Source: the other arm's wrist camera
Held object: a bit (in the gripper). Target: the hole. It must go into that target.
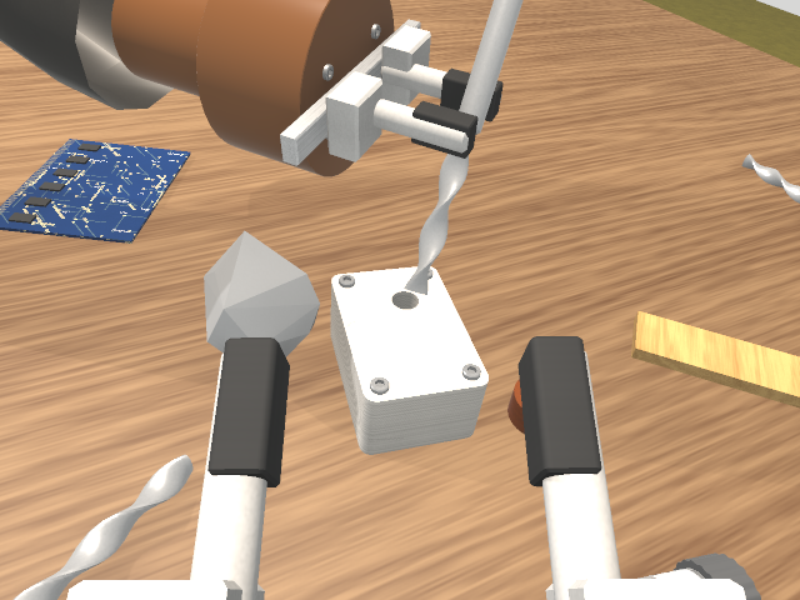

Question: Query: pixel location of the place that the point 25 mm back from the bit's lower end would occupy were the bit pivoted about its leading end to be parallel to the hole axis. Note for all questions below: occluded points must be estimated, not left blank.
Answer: [424, 233]
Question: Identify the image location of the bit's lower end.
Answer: [415, 291]
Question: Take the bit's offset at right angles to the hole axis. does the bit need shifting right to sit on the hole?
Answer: no
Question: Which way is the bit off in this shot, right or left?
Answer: It's off to the right.
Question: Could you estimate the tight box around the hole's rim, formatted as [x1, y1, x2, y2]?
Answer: [391, 291, 418, 309]
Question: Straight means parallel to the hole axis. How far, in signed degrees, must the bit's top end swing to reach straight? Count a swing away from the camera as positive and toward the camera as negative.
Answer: -33°
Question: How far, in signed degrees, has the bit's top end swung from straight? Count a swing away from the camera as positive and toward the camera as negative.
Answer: +33°
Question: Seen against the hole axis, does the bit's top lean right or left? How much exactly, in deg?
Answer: 10 degrees right
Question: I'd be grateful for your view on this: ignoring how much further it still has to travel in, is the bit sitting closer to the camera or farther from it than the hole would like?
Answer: closer
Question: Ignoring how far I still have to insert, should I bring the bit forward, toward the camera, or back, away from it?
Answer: I should bring it back.
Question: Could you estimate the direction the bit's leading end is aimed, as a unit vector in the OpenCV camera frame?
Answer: [-0.30, 0.94, 0.14]
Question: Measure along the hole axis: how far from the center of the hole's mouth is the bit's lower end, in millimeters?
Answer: 9.4 mm
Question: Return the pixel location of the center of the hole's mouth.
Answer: [405, 300]
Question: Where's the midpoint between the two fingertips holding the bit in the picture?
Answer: [485, 119]
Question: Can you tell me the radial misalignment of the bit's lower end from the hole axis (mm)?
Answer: 6.3
